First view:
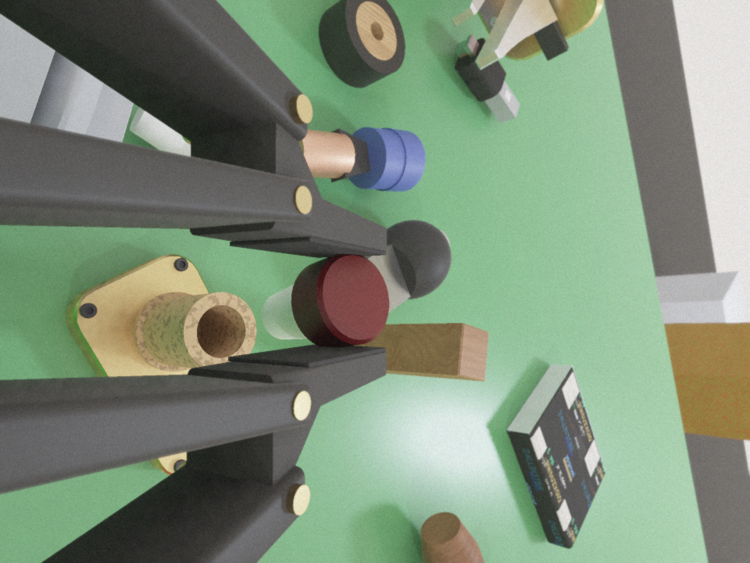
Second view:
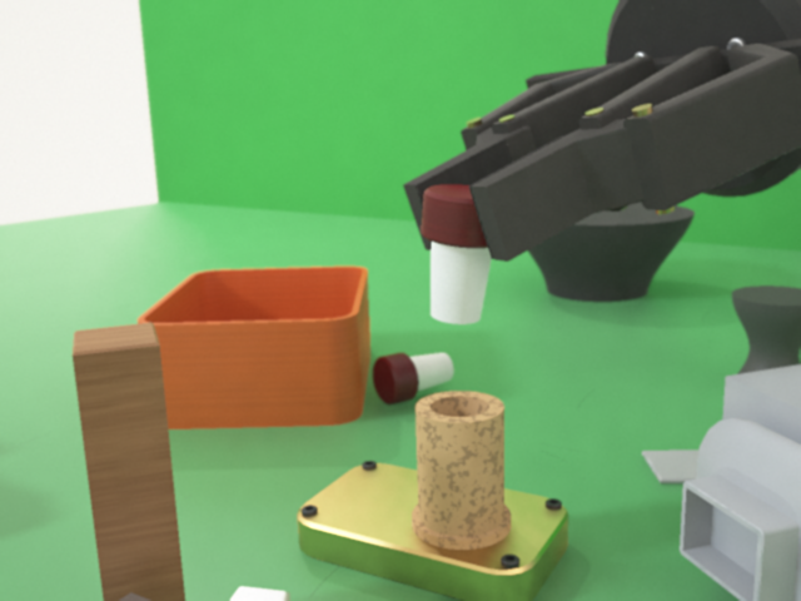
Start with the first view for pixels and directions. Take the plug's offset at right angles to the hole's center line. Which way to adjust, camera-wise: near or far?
Near.
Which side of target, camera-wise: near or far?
Far.
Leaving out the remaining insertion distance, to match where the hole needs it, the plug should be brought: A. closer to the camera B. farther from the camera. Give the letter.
A
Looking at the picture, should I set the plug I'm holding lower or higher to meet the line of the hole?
lower
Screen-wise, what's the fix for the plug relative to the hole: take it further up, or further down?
Take it further down on the screen.
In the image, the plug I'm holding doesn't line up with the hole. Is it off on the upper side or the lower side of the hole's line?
upper
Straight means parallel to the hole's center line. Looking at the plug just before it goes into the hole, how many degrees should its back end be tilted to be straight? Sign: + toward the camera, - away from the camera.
-3°
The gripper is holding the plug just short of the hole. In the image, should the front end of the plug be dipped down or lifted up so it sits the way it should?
up
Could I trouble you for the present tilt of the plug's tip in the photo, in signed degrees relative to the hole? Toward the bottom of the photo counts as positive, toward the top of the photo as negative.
+6°
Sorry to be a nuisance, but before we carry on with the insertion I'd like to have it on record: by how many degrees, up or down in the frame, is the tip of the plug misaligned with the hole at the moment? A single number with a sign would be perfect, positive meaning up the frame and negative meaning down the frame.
-6°
